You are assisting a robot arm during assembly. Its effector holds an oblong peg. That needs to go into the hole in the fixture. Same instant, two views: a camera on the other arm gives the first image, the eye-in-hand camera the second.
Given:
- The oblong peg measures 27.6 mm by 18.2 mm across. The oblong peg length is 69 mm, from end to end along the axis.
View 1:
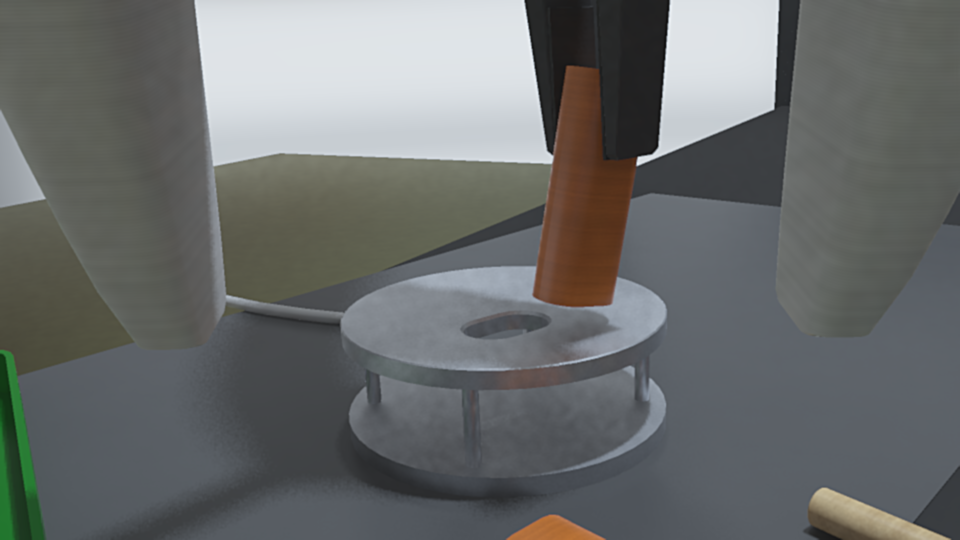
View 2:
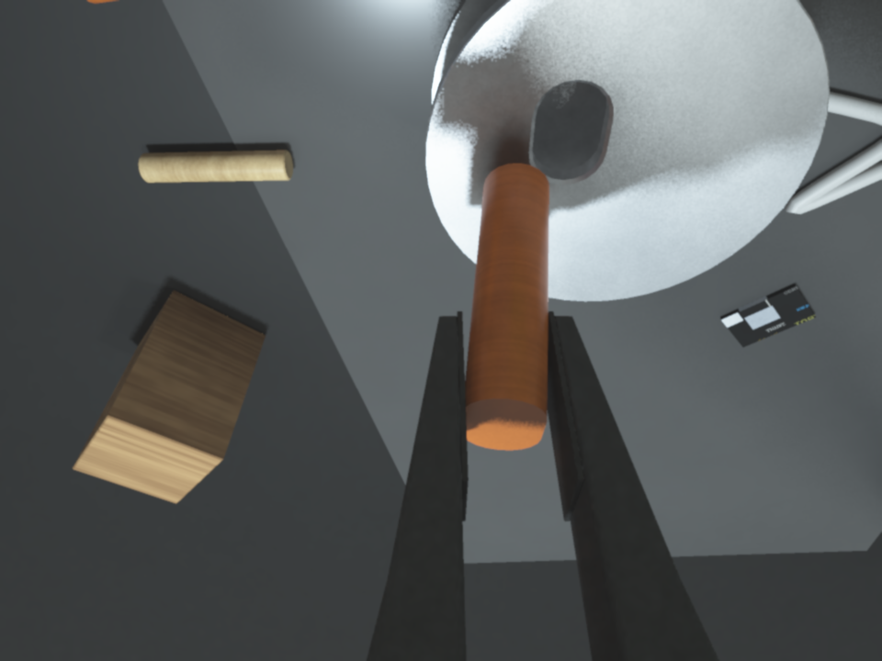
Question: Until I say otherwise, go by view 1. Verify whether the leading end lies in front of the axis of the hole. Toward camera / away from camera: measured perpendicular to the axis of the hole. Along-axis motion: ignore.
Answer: Yes
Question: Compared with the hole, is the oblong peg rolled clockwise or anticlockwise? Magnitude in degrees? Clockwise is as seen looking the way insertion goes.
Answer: 1° clockwise
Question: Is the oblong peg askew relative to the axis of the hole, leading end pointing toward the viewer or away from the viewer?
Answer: Toward
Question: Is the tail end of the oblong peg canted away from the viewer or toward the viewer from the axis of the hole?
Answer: Away
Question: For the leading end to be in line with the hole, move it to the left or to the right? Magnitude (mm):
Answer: 21 mm left
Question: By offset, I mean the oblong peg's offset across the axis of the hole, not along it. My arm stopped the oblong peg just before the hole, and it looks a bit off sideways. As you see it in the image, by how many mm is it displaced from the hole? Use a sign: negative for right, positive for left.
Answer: -21 mm
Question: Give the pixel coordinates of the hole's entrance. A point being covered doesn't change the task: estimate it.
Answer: (506, 324)
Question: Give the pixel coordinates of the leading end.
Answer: (572, 298)
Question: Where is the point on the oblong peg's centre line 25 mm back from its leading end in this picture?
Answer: (585, 219)
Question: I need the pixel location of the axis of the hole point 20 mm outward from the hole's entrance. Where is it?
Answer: (503, 263)
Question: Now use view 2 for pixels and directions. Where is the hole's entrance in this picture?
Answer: (570, 135)
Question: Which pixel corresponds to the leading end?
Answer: (514, 201)
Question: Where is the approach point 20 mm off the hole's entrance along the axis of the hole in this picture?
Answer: (578, 176)
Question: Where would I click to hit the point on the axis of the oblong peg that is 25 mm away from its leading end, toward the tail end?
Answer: (511, 269)
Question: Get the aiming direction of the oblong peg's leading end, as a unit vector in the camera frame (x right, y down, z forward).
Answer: [0.11, -0.84, 0.54]
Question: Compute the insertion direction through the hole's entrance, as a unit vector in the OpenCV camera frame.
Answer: [0.05, -0.73, 0.68]
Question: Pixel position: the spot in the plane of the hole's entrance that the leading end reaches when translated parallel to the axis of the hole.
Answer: (513, 184)
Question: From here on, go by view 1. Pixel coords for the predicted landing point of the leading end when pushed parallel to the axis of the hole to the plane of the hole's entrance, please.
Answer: (573, 324)
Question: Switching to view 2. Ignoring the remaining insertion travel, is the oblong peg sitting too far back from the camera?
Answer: Yes.
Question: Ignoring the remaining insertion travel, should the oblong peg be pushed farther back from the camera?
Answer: No.
